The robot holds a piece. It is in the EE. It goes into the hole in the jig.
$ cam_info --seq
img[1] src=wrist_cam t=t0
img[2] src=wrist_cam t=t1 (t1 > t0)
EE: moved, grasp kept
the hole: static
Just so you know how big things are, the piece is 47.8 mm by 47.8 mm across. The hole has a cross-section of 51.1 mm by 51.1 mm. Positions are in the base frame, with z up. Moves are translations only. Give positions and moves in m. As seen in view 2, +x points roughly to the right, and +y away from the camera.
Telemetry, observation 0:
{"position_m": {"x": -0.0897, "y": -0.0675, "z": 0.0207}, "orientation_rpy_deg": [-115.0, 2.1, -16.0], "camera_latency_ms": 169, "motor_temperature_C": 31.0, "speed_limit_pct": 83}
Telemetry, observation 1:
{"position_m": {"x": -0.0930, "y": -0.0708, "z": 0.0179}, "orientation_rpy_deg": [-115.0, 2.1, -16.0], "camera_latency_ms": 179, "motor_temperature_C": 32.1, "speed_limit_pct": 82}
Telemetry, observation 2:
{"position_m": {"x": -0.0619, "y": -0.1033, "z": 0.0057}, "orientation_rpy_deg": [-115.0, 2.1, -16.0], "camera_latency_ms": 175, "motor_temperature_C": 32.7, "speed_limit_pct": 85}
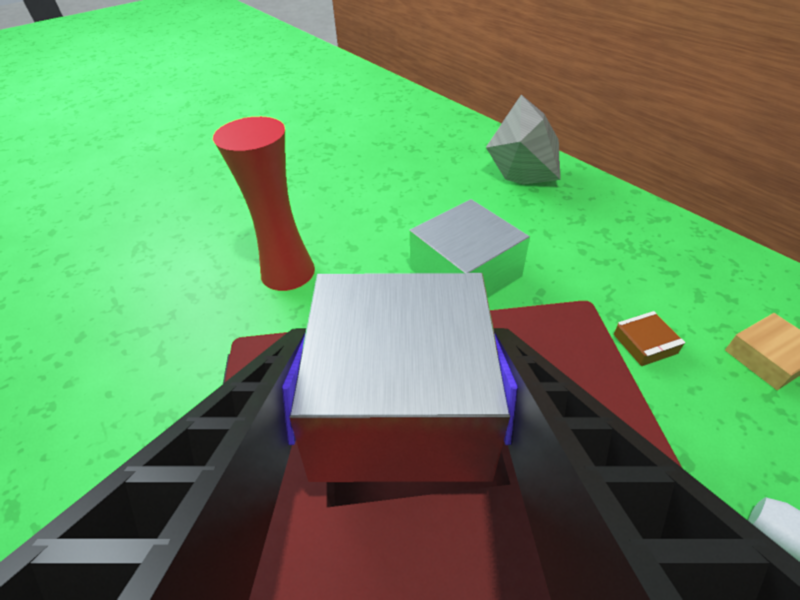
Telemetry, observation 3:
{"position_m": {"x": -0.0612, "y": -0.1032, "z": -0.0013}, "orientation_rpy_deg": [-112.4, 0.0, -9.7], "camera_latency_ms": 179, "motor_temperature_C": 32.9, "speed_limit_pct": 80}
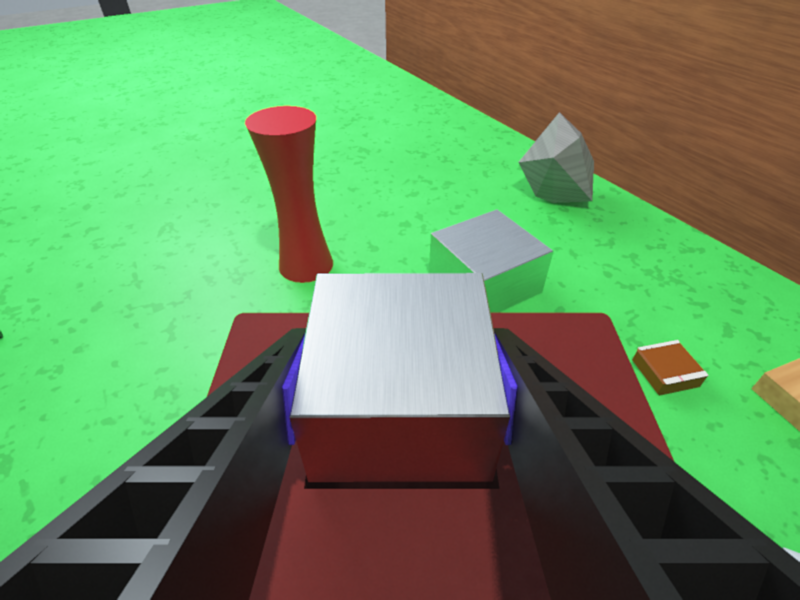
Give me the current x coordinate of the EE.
-0.0612
